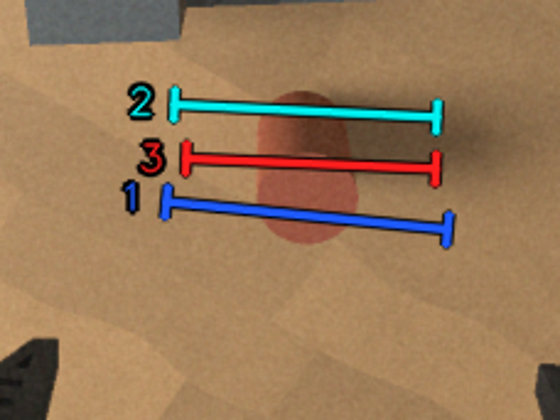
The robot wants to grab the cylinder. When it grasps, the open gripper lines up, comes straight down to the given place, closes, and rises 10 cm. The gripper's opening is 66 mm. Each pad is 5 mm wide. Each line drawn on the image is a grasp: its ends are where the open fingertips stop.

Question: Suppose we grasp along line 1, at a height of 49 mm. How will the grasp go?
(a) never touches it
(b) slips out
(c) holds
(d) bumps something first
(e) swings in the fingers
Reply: a
